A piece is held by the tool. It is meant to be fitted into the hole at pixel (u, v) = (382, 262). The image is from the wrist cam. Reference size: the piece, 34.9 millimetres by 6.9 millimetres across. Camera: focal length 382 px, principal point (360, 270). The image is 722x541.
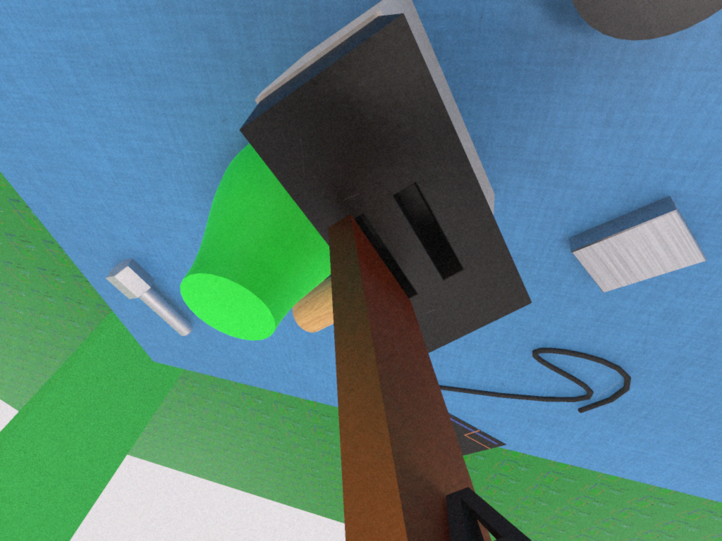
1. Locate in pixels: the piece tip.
(372, 266)
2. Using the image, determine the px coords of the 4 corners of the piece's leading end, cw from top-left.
(328, 226), (350, 213), (410, 301), (391, 311)
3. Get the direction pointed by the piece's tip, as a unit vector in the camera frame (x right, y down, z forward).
[-0.10, -0.54, 0.83]
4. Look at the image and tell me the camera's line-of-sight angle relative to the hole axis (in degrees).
33.0 degrees
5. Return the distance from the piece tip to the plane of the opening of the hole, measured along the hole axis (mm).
9.8 mm
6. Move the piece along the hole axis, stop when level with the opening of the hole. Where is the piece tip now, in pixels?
(368, 249)
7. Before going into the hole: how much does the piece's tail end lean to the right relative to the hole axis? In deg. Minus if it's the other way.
0.0
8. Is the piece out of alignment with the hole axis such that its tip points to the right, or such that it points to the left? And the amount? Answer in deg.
0.0 degrees
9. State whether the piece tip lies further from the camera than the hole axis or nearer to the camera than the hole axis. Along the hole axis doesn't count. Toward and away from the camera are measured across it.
Nearer
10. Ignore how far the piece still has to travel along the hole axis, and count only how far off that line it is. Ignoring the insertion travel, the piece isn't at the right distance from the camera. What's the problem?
It's too close to the camera.
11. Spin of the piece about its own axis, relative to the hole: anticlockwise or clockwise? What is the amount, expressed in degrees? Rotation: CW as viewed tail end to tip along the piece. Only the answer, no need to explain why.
0.0 degrees
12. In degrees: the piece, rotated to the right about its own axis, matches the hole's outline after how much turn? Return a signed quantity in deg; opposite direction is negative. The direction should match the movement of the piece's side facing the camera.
0.0
